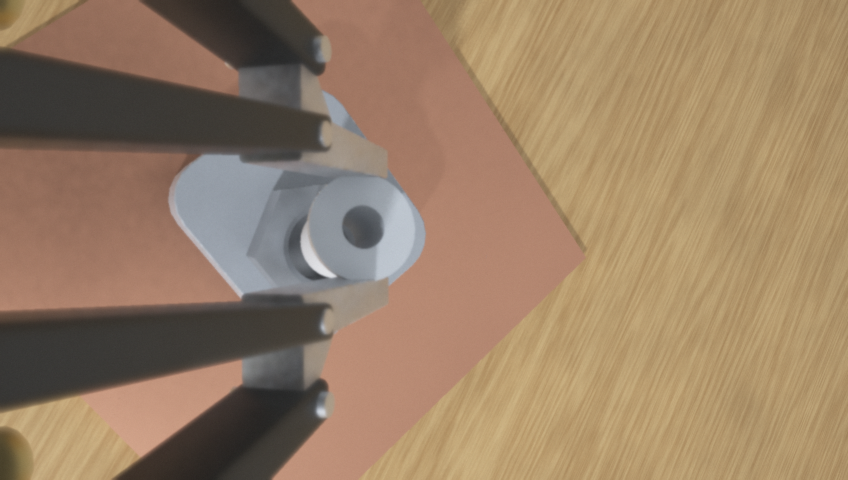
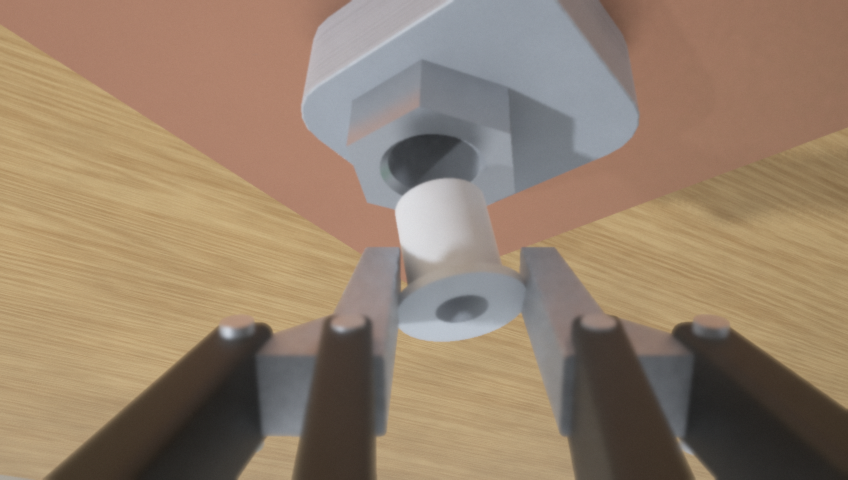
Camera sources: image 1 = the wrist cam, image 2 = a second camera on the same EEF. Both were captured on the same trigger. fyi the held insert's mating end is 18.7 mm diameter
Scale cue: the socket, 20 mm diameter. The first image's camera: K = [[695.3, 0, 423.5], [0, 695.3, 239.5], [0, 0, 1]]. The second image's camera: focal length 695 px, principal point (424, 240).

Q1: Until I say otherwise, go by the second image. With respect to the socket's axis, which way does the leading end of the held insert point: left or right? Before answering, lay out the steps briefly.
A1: Leading end at (440, 208)
20 mm back along its center line: (458, 290)
If it were straight, that would be at (437, 292)
The difference has a component of 20.3 px right
At about 5.24 px/mm, that's 20.3 / 5.24 = 3.9 mm
Its rear end leans asin(3.9 / 20) = 11° that way, so its leading end points left
So: Left

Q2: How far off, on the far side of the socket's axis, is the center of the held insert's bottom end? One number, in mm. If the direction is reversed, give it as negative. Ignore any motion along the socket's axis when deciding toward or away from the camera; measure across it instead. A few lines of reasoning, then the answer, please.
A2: The second image: leading end at (440, 208), socket at (433, 170)
The first image: leading end at (336, 242), socket at (325, 246)
Let g be the gap along the axis, d the offset away from the second image's camera, and s the offset to the right in the second image
s ≈ 1.6 mm
In the second image it looks 7.7 mm out along the axis: 0.77 g + 0.63 d = 7.7
In the first image it looks 2.4 mm out along the axis: 0.28 g + 0.94 d - 0.18 s = 2.4
Solving: g = 10.1 mm, d = -0.2 mm
So: -0.2
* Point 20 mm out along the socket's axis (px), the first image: (347, 250)
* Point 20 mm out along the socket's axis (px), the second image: (430, 248)
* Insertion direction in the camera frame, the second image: [0.04, -0.83, 0.55]
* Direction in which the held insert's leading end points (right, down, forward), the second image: [-0.16, -0.81, 0.57]
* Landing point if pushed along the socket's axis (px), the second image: (441, 170)
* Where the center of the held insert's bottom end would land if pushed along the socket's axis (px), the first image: (325, 240)

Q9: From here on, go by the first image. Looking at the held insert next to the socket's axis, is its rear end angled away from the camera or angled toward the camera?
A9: Toward

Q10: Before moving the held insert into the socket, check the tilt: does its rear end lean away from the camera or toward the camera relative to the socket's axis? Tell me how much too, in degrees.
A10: Toward, 4 degrees
